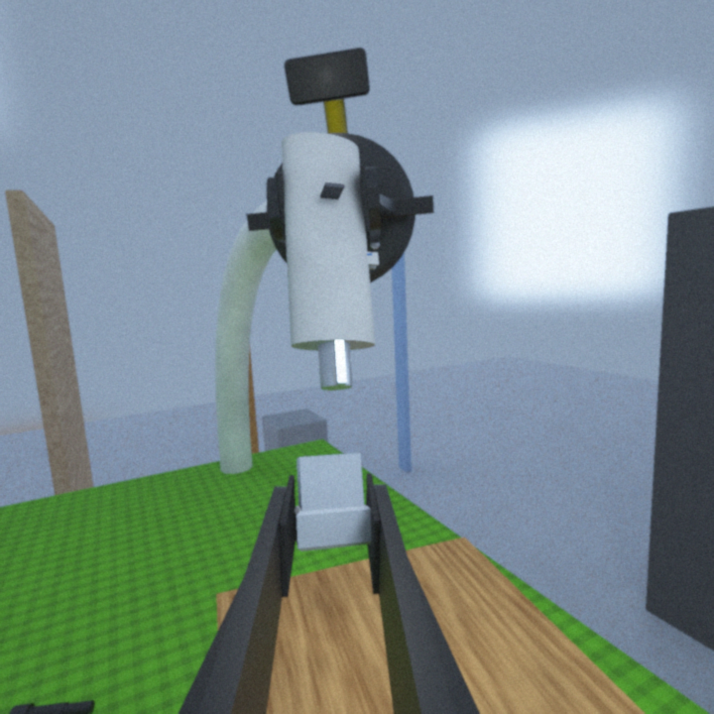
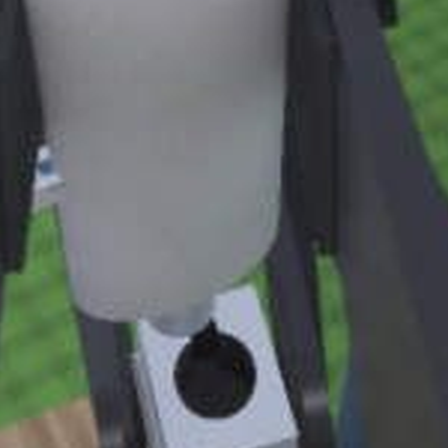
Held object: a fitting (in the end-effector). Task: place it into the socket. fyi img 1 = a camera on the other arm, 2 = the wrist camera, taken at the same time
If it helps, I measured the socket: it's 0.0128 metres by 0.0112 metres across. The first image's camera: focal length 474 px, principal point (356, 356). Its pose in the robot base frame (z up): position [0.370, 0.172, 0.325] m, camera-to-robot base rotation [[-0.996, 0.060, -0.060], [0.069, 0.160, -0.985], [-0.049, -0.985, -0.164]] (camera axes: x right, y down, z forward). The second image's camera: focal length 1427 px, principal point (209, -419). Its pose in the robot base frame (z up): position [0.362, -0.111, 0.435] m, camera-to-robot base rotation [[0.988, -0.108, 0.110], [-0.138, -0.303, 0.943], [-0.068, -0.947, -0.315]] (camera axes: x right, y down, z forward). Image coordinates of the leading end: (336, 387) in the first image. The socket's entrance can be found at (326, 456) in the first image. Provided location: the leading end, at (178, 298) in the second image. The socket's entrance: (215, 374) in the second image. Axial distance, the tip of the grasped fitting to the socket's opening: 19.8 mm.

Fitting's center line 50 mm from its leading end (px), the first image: (326, 235)
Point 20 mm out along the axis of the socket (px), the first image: (322, 389)
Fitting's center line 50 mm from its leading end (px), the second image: (167, 88)
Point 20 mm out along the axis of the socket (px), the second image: (213, 310)
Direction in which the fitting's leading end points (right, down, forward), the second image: [0.01, 0.76, 0.65]
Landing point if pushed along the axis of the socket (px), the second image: (182, 362)
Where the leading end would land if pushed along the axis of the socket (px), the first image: (340, 454)
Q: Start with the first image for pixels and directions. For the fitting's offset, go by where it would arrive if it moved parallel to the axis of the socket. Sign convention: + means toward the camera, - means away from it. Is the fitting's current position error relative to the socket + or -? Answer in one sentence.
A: The error is +.
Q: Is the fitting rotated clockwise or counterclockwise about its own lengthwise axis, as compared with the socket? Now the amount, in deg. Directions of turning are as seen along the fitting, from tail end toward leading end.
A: Counterclockwise, 8°
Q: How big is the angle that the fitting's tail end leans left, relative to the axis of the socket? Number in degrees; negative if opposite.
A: 0
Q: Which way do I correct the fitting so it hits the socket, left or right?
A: left
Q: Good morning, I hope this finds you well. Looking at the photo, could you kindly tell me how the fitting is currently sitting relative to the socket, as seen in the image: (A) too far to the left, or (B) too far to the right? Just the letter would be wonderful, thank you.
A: B
